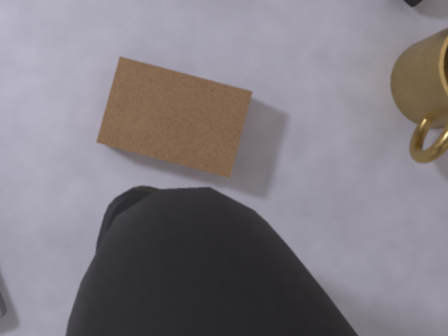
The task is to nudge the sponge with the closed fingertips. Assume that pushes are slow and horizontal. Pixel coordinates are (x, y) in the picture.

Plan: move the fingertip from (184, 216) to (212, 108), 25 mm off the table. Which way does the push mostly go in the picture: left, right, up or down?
up

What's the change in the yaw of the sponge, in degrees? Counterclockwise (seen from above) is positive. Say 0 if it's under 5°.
39
